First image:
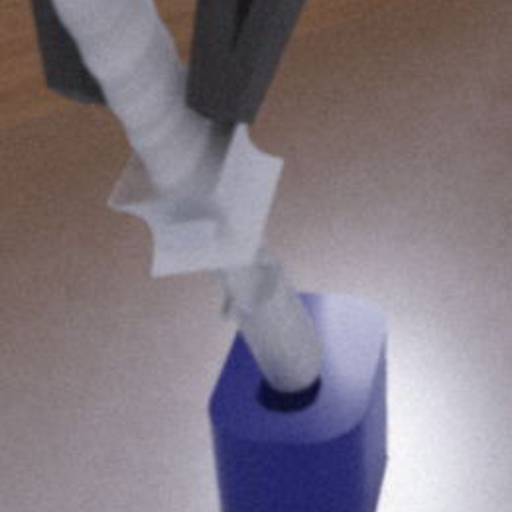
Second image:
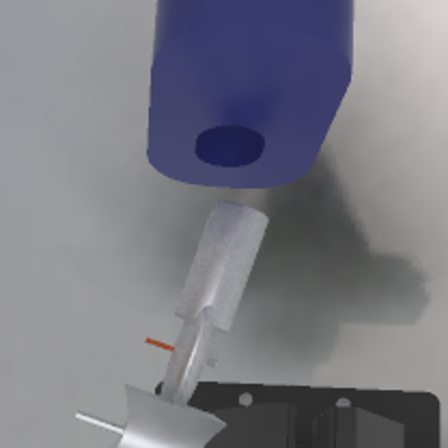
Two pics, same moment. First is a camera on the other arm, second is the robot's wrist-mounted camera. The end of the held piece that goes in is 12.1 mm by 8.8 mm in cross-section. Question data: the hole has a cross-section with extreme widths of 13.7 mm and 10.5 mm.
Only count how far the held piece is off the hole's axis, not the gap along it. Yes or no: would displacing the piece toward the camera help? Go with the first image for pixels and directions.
No

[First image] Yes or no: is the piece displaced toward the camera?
Yes

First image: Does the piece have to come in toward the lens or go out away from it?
out

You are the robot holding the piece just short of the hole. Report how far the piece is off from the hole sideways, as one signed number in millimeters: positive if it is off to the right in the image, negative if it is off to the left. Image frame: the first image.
+1.6 mm

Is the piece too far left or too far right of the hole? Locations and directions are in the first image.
right

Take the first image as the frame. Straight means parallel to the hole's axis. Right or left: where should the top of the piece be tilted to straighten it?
right

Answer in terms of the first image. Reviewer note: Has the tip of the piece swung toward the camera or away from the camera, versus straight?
The tip has swung 10° away from the camera.

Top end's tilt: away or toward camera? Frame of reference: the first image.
toward
